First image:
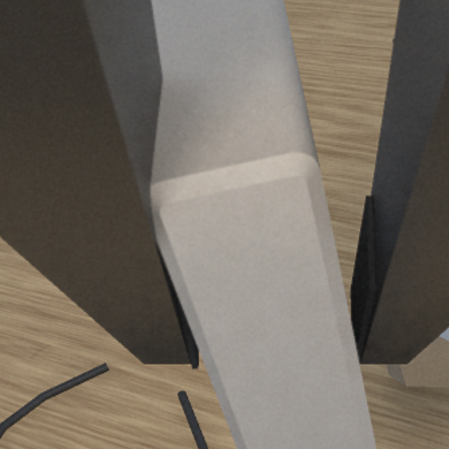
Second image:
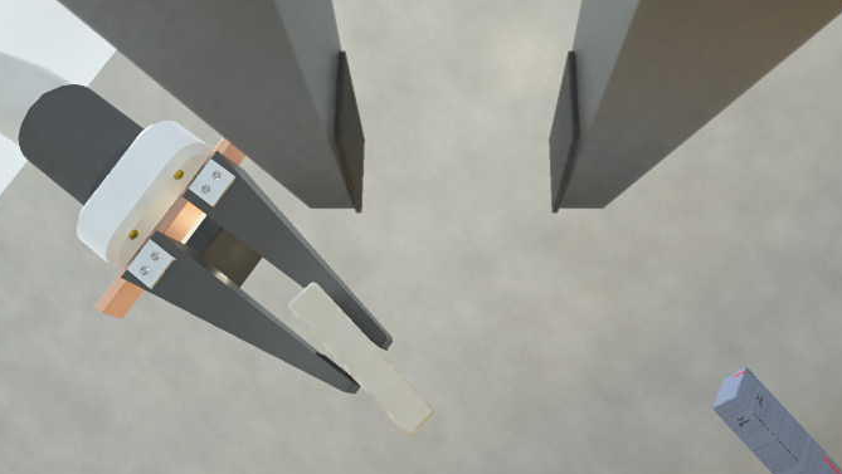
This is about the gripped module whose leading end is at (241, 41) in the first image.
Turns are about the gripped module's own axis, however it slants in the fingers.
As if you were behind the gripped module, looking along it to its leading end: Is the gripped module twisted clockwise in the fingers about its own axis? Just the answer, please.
no
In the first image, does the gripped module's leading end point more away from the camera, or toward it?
away
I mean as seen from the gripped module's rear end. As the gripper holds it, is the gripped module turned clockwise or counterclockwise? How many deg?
10.8 deg counterclockwise
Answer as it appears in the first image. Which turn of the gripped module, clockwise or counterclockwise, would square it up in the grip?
clockwise
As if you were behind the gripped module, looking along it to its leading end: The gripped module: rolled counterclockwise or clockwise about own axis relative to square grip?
counterclockwise
